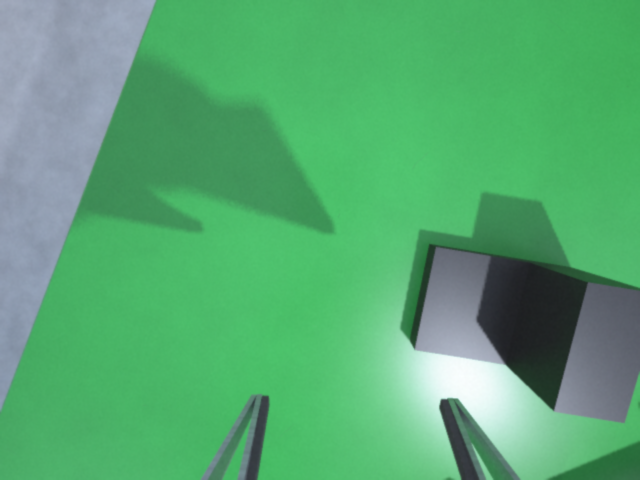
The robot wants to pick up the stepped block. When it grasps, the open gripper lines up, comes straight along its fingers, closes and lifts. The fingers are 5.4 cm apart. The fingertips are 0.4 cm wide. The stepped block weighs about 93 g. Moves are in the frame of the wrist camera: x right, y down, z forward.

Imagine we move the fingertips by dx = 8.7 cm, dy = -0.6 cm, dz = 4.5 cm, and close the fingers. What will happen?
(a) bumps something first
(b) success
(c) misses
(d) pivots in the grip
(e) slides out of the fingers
b

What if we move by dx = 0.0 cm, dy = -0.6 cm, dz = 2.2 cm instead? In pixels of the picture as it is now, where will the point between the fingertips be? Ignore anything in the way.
(348, 360)

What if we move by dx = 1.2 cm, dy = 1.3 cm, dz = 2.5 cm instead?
(379, 405)
